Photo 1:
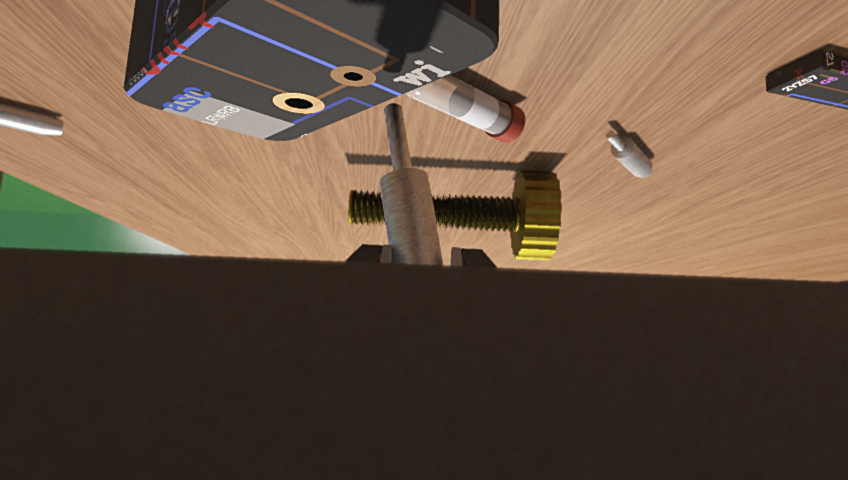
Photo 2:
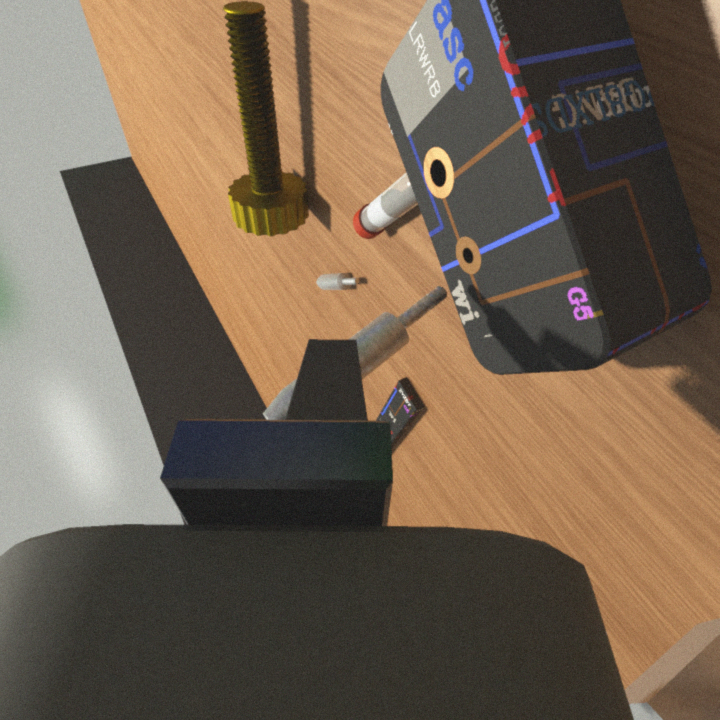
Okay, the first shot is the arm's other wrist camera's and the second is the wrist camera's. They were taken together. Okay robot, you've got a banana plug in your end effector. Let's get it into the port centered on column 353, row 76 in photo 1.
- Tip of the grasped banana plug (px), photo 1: (392, 106)
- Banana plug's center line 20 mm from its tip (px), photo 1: (405, 188)
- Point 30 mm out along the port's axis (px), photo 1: (344, 207)
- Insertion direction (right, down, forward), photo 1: [0.04, -0.98, 0.17]
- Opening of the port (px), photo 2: (468, 255)
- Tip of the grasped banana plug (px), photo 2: (443, 291)
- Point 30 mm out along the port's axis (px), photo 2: (371, 290)
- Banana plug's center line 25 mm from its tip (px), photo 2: (375, 343)
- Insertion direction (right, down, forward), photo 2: [0.86, -0.36, 0.35]
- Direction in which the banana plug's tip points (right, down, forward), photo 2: [0.75, -0.59, 0.30]
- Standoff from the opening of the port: 0.68 cm
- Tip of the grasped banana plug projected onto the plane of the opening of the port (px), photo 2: (462, 283)
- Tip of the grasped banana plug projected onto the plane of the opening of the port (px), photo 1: (394, 77)

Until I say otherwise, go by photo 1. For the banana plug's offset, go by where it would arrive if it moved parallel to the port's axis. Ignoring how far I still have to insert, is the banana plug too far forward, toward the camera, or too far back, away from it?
It's too far forward.

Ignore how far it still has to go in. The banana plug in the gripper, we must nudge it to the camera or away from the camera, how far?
Away from the camera, 1.1 mm.

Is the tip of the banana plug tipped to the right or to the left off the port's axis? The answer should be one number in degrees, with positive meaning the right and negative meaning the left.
-10

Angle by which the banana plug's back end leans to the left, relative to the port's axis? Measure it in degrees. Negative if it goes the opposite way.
-10

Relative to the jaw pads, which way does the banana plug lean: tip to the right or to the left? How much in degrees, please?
11° left

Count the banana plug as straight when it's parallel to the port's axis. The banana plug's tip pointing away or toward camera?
away

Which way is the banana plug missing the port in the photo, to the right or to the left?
It's missing it to the right.

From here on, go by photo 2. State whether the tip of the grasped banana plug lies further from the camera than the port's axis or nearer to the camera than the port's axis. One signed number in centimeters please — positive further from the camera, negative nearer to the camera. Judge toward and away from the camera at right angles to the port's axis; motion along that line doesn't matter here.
0.64

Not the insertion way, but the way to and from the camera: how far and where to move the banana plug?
6.4 mm closer to the camera

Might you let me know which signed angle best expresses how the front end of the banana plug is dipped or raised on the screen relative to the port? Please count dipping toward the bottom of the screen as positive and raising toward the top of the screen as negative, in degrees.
-15°

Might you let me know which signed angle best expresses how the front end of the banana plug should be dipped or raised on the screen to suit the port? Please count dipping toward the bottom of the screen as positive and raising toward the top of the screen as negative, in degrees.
+15°
